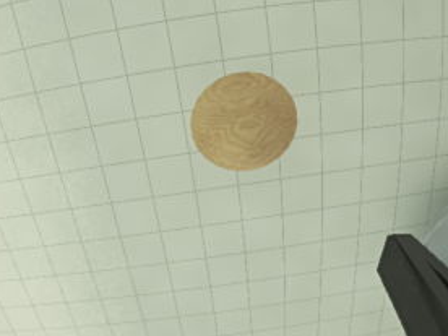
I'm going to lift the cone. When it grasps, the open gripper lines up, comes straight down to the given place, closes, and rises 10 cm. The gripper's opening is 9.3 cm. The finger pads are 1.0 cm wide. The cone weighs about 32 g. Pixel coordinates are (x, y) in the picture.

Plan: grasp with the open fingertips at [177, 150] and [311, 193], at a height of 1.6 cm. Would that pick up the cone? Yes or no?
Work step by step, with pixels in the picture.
Way in: clear.
The fingers overlap it by 0.3 cm from their tips.
They only catch its edge, so the first finger pushes it aside.
Answer: No
